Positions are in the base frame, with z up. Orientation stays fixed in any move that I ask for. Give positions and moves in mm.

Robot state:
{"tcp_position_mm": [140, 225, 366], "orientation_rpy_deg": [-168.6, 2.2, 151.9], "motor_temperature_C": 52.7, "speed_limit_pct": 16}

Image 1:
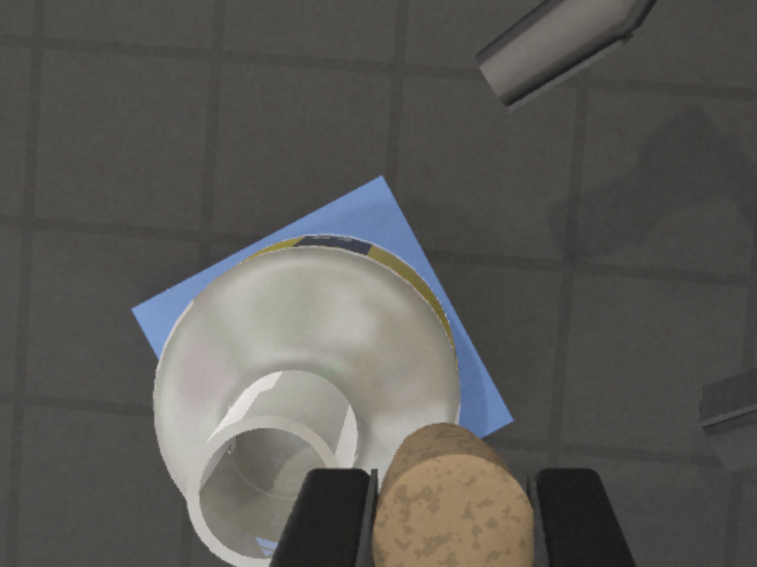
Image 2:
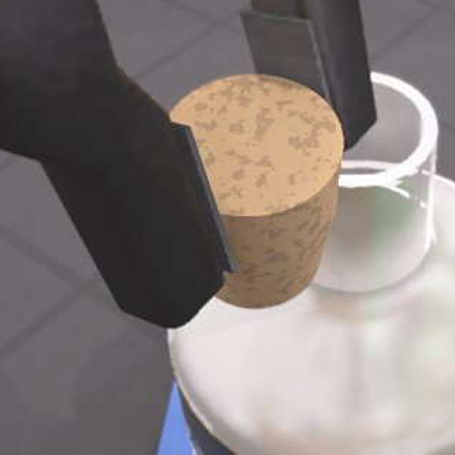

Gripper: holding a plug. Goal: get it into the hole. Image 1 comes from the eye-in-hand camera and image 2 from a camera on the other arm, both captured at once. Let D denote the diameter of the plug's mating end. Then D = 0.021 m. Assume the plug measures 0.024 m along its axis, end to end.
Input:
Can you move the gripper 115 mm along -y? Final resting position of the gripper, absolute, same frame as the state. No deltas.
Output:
[140, 110, 366]
